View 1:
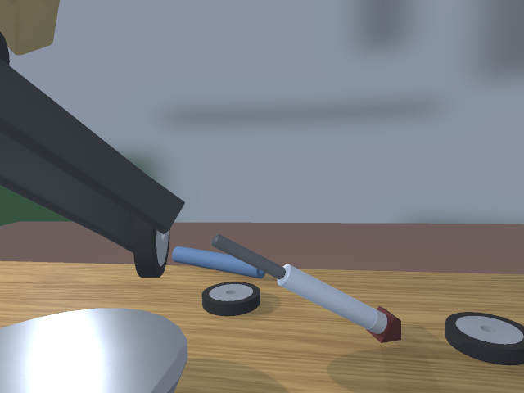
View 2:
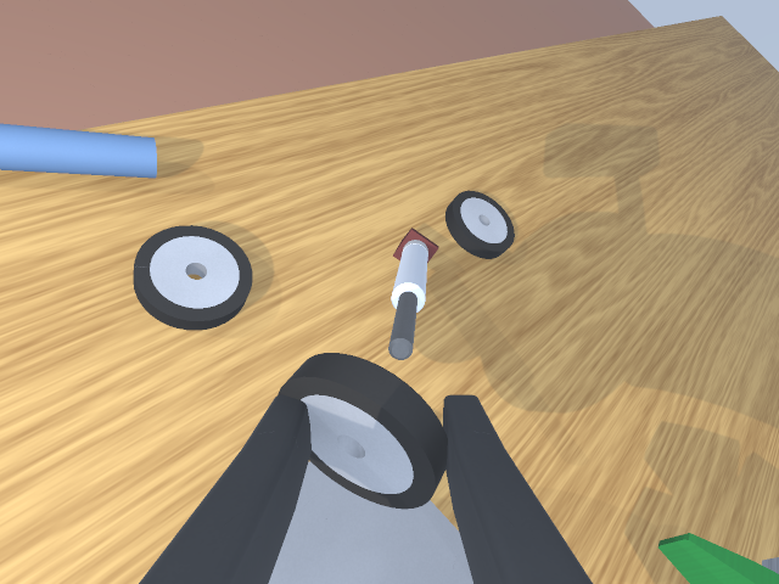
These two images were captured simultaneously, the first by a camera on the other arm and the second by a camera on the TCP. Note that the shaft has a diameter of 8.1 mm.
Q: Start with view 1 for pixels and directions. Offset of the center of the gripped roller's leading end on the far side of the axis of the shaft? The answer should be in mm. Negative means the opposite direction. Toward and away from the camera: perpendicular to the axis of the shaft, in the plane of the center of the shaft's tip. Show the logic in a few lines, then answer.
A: View 1: leading end at [163, 233], shaft at [213, 239]
View 2: leading end at [370, 418], shaft at [400, 350]
Let g be the gap along the axis, d the offset away from view 1's camera, and s the offset downward in view 1
s ≈ 10.2 mm
In view 1 it looks 27.0 mm out along the axis: 0.98 g + 0.21 d = 27.0
In view 2 it looks -5.4 mm across the axis (right is positive): -0.96 d - 0.29 s = -5.4
Solving: g = 27.0 mm, d = 2.5 mm
So: 2.5
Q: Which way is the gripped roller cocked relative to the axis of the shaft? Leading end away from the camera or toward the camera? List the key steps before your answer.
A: If it were straight, the gripped roller would be seen about 85° from end-on
It's seen about 100° from end-on
Its tail end leans 100 - 85 = 15° away from the camera, so its leading end points toward the camera
So: toward
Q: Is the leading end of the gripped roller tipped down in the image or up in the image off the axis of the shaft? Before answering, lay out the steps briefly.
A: Leading end at [163, 233]
10 mm back along its center line: [145, 233]
If it were straight, that would be at [146, 225]
The difference has a component of 7.9 px down in the image
At about 1.81 px/mm, that's 7.9 / 1.81 = 4.4 mm
Its tail end leans asin(4.4 / 10) = 26° that way, so its leading end points up in the image
So: up
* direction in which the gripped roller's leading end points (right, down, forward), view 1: [1.00, 0.02, 0.09]
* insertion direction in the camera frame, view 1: [0.84, 0.48, 0.27]
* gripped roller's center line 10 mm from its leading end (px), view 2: [351, 446]
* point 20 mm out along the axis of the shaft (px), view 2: [395, 381]
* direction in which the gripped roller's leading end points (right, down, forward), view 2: [0.47, -0.55, 0.69]
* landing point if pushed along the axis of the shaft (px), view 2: [380, 372]
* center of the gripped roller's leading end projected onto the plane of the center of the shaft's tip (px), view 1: [205, 254]
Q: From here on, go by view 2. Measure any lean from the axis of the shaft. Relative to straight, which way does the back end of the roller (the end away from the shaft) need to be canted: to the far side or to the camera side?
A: Camera side
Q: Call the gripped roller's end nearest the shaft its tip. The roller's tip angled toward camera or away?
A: toward
